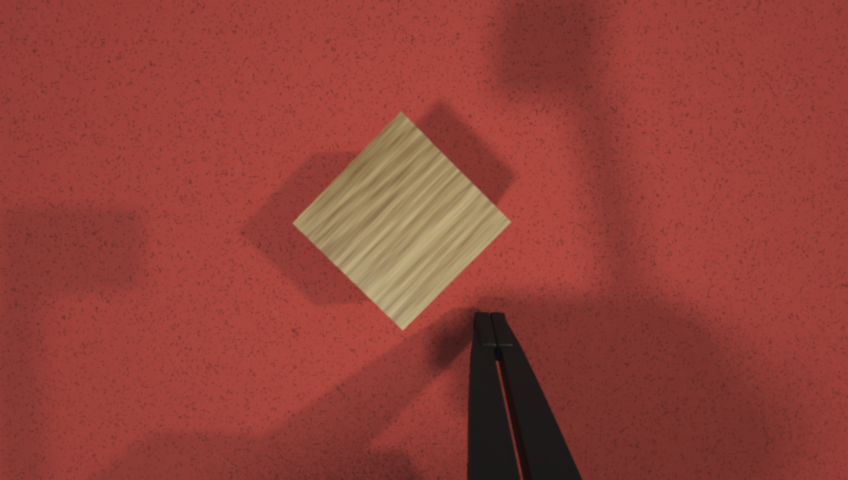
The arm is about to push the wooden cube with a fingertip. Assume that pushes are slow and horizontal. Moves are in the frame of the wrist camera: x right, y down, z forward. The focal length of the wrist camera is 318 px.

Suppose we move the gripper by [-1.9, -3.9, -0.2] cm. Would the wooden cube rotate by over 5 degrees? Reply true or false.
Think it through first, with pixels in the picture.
The push goes from [488, 319] to [444, 228].
In the picture, it goes mostly up.
The center of mass is at [406, 223].
The push's line passes right of the center of mass.
Pushing up, right of the center of mass, turns it counterclockwise.
Answer: true

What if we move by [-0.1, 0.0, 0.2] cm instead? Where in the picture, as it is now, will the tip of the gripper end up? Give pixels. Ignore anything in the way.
[484, 318]
